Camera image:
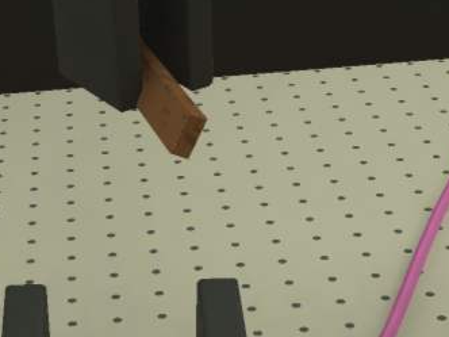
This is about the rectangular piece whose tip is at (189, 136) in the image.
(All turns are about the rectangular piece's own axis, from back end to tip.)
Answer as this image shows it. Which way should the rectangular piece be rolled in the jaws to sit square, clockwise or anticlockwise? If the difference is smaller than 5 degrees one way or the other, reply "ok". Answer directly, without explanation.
Anticlockwise
